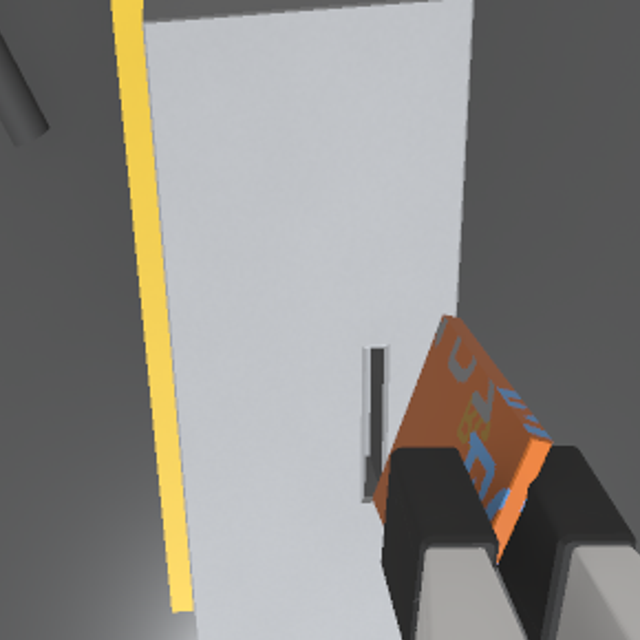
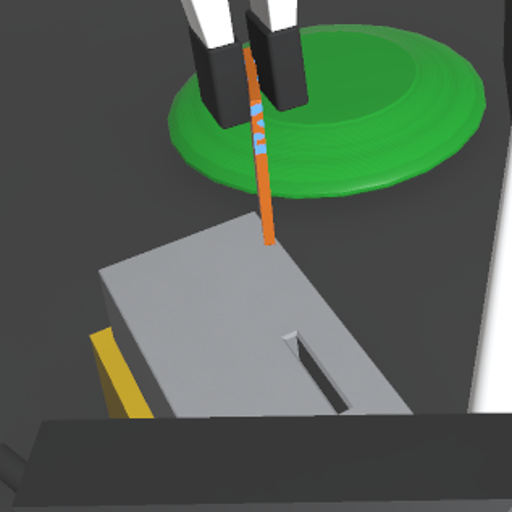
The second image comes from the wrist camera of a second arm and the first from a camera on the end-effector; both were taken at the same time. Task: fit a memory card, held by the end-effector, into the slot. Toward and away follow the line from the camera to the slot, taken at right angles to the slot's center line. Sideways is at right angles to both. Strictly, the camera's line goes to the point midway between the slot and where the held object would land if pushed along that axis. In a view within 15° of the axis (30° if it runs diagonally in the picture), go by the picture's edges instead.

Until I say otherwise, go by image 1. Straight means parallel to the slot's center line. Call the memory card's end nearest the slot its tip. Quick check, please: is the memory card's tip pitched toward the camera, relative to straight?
No
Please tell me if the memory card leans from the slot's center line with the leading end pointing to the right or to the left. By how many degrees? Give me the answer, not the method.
4° left
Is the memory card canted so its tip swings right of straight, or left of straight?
Left
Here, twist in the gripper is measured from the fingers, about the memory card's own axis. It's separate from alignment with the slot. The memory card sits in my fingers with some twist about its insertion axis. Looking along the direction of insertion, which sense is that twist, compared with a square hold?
Clockwise
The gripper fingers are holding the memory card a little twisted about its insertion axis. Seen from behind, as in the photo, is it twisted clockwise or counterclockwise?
Clockwise
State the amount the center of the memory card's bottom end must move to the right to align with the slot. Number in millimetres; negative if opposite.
-5
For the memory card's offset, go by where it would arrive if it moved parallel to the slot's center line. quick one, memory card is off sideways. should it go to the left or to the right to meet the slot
to the left
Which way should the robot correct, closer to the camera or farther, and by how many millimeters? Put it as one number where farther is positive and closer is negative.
+17 mm
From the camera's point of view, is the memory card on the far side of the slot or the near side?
The near side
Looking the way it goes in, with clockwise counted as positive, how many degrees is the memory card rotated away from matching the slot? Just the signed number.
+19
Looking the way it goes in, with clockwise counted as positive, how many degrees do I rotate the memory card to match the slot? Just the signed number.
-19
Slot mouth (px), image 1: (374, 427)
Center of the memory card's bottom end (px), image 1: (414, 411)
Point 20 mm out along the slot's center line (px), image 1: (397, 499)
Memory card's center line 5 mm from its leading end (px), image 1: (424, 429)
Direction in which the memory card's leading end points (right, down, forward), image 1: [-0.07, -0.50, 0.86]
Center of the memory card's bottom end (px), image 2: (265, 212)
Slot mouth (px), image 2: (315, 370)
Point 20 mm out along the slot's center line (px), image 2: (307, 296)
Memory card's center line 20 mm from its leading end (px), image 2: (256, 127)
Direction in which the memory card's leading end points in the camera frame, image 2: [0.02, 0.91, 0.41]
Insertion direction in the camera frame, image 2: [0.04, 0.88, 0.47]
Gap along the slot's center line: 29 mm
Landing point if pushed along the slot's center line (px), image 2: (279, 320)
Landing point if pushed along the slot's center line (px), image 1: (376, 312)
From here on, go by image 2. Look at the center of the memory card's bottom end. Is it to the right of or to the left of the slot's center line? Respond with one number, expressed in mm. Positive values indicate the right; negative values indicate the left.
-6
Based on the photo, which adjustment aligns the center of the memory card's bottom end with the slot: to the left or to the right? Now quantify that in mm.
6 mm right
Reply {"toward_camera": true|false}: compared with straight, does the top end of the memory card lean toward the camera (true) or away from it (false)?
{"toward_camera": false}
